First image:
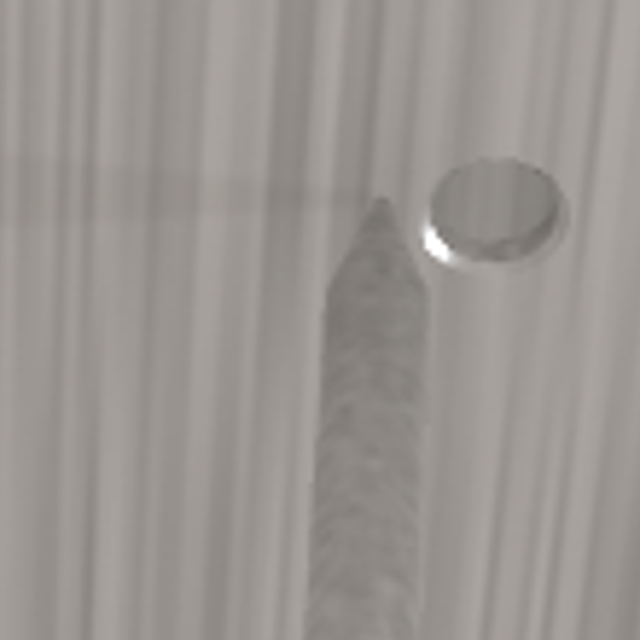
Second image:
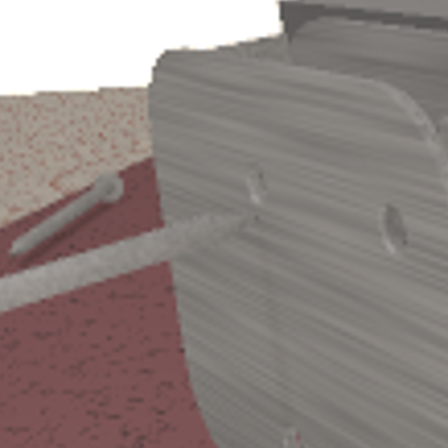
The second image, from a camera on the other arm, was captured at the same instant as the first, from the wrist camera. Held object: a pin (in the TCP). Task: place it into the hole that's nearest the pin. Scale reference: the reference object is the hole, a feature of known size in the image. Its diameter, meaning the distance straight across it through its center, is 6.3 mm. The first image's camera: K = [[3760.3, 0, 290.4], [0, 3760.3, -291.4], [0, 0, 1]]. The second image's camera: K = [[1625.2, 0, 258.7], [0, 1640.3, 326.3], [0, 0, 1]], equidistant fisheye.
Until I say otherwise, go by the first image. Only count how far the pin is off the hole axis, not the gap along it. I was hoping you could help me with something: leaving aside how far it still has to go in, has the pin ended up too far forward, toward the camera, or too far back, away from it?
forward
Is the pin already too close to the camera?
Yes
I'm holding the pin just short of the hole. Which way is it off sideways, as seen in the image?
Left.
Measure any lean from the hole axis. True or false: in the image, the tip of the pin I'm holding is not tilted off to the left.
True
